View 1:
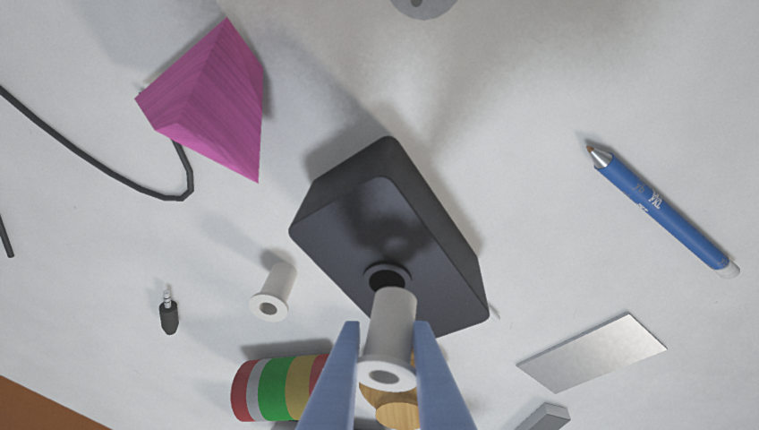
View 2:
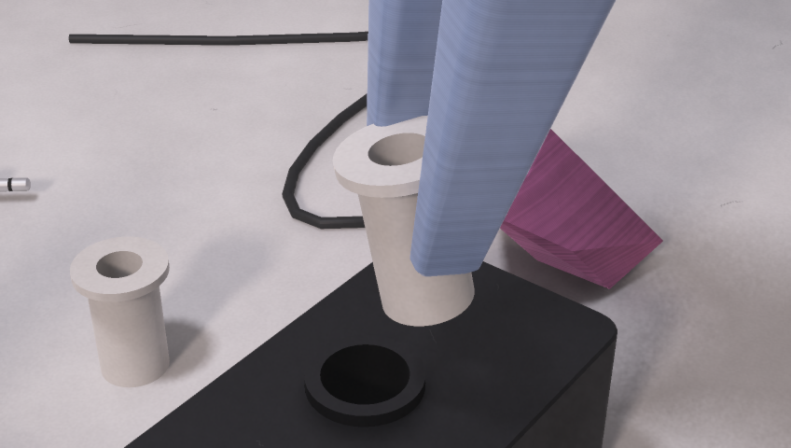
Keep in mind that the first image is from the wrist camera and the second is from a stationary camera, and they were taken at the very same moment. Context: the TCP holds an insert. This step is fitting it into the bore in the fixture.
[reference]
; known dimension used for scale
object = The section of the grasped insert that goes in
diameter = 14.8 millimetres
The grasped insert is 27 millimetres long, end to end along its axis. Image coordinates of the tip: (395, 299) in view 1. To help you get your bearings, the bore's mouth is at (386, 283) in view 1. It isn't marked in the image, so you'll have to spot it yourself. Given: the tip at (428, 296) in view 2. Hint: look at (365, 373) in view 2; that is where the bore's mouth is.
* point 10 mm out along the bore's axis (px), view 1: (385, 301)
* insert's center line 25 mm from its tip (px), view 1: (384, 370)
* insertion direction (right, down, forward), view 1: [0.09, -0.55, 0.83]
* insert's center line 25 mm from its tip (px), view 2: (402, 161)
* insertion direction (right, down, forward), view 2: [0.00, 0.83, 0.56]
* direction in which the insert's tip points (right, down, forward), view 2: [0.17, 0.83, 0.53]
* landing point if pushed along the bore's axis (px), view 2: (426, 378)
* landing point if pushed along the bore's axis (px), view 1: (397, 266)

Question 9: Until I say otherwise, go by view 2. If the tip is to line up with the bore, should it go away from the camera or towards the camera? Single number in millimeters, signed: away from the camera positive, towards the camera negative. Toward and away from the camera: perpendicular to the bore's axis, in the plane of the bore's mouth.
+1

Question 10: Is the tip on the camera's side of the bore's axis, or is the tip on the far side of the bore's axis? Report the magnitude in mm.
camera's side, 1 mm

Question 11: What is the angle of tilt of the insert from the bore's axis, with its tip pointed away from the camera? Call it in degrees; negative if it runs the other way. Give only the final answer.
-1

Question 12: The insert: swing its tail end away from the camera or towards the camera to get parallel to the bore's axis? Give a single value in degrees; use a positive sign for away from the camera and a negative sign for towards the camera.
-1

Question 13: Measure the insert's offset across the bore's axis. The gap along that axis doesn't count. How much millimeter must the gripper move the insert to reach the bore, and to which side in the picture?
10 mm to the left

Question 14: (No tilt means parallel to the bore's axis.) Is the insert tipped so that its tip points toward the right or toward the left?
Its tip points toward the right.

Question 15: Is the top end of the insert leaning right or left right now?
Left

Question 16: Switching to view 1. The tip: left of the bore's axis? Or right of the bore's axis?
right

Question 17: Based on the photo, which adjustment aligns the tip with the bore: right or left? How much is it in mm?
left, 4 mm
